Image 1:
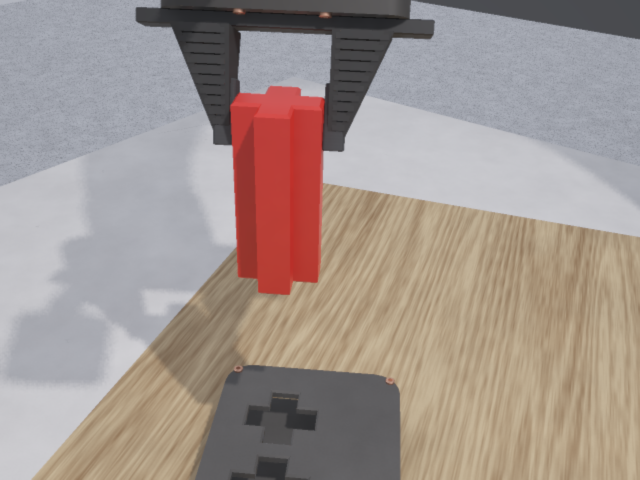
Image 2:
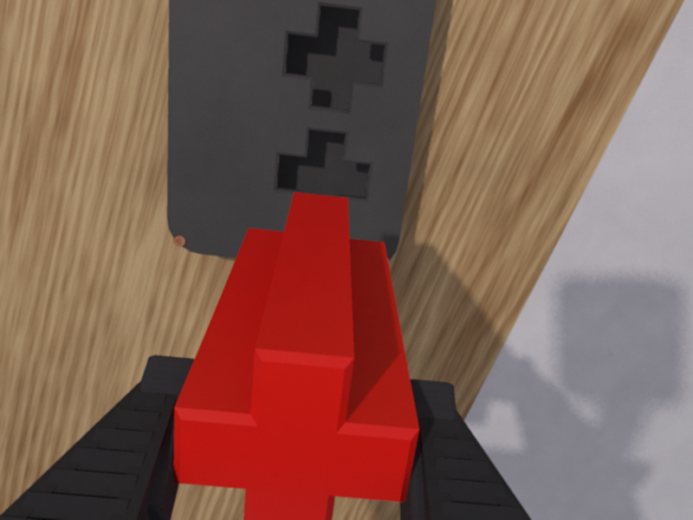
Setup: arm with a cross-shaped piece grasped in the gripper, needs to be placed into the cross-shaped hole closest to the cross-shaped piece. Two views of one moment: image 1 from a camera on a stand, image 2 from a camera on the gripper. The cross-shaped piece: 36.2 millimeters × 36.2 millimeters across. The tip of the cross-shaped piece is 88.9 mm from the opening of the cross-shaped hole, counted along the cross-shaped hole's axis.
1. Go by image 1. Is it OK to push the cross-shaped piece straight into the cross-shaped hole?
Yes. It's lined up and straight, so push it straight in.
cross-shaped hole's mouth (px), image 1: (281, 416)
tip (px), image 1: (279, 273)
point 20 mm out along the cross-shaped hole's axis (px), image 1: (280, 387)
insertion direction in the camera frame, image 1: [-0.02, 0.86, 0.51]
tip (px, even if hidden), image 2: (314, 257)
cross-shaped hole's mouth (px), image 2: (322, 177)
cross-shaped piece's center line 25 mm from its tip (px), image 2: (310, 297)
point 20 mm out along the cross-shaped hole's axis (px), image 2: (321, 190)
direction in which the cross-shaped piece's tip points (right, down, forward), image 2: [-0.01, -0.38, 0.93]
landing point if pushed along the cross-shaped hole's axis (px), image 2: (322, 177)
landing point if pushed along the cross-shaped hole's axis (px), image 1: (281, 416)
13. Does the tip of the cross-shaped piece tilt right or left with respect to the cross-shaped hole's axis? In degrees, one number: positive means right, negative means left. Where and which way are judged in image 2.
0
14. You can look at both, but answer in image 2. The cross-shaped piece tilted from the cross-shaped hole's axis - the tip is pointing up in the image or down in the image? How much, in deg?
0°
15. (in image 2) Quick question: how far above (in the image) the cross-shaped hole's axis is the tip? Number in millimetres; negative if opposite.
0.0
